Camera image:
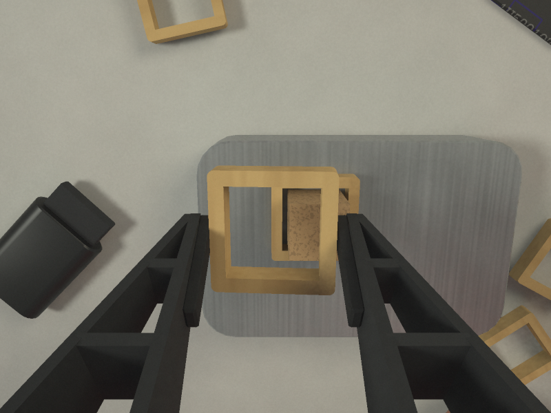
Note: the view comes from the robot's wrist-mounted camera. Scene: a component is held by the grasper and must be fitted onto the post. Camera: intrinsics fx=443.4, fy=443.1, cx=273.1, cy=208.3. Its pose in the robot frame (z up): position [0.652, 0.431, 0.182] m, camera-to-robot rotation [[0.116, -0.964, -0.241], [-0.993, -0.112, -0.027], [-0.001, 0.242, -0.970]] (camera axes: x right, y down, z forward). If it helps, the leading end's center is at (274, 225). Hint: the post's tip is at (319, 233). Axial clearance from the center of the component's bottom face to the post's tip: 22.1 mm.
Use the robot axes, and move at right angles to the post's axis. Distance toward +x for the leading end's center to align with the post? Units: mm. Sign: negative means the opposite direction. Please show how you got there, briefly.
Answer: Move to the right ≈ 10.0 mm, along [0.31, -0.95, 0.00]
Move further from the camera ≈ 10.7 mm, along [-0.95, -0.31, 0.00]
x: 10.0 × 0.31 + 10.7 × -0.95 = -7.1 mm
=> -7.1
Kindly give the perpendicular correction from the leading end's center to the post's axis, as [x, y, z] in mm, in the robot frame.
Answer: [-7.1, -12.8, 0.0]
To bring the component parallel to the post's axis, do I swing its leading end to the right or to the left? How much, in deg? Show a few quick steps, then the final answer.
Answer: Leading end at (274, 225)
10 mm back along its center line: (271, 239)
If it were straight, that would be at (274, 239)
The difference has a component of 3.5 px to the left
At about 5.2 px/mm, that's 3.5 / 5.2 = 0.7 mm
Its back end leans asin(0.7 / 10) = 4° that way, so its leading end points to the right
=> 4° left
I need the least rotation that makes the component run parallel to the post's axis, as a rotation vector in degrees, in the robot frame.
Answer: [4, 1, 0]
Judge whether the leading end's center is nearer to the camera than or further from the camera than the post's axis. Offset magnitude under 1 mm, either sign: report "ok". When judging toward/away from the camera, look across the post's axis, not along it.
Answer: nearer
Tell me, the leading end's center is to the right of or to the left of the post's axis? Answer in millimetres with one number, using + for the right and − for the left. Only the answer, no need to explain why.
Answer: -10.0
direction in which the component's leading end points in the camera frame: [0.07, -0.25, 0.97]
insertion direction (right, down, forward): [0.00, -0.24, 0.97]
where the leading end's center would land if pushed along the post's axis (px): (274, 201)
